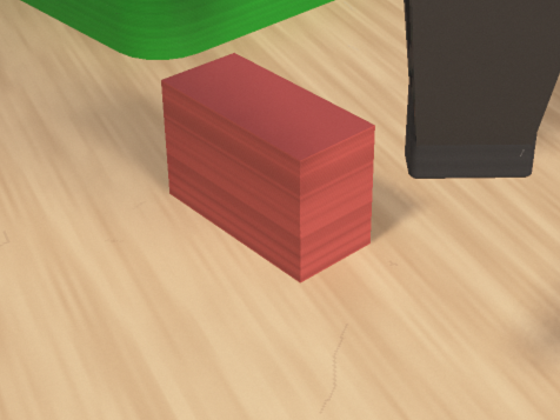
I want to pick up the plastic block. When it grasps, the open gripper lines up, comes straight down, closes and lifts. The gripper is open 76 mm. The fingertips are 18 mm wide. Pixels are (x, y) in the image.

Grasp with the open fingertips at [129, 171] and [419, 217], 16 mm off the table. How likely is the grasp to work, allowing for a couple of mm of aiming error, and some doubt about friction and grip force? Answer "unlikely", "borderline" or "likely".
borderline
